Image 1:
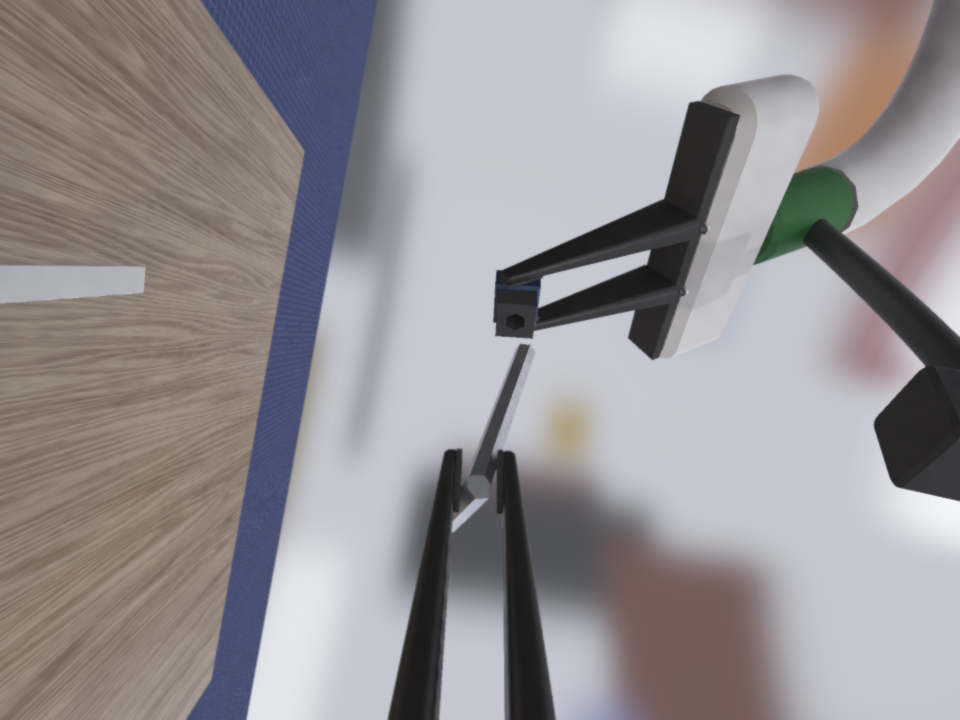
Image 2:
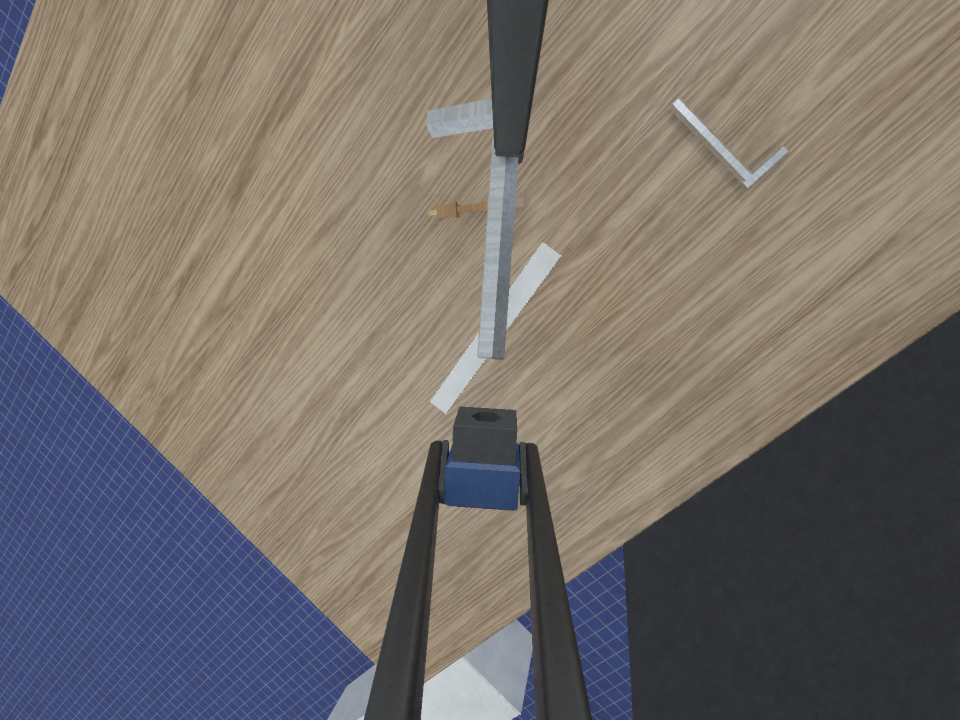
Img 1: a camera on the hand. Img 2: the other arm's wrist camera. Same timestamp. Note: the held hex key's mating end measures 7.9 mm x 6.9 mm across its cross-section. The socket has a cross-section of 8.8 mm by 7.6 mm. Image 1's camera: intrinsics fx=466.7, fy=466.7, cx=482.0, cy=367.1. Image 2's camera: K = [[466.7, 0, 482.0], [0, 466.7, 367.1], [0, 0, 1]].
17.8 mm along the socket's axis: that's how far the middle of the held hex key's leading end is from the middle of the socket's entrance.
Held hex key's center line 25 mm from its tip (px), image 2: (497, 264)
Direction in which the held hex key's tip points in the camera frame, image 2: [-0.07, 1.00, 0.02]
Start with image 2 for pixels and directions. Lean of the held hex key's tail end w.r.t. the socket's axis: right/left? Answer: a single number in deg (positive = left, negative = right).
-1
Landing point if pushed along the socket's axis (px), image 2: (487, 422)
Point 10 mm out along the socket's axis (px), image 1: (514, 337)
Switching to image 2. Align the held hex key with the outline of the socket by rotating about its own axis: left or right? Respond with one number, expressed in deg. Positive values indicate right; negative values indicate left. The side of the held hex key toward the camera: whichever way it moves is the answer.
23
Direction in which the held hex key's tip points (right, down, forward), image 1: [0.29, -0.64, 0.71]
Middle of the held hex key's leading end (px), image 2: (490, 358)
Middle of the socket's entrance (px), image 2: (486, 416)
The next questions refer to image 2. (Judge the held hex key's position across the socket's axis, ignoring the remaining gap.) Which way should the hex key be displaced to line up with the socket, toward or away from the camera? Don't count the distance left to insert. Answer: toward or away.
away
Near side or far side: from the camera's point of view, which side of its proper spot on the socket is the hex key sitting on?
Near side
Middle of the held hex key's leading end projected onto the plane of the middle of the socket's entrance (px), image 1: (525, 322)
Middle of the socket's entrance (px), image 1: (515, 322)
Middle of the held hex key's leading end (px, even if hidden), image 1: (525, 350)
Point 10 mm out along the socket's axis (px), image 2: (488, 382)
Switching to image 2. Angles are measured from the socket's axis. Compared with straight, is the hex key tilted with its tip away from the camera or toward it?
It's tilted with its tip toward the camera.
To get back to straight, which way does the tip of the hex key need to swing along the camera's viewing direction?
Away from the camera
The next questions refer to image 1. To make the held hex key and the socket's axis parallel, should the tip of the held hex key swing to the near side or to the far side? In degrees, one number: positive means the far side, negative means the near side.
-1
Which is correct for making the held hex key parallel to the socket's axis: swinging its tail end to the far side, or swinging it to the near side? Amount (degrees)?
1° to the far side
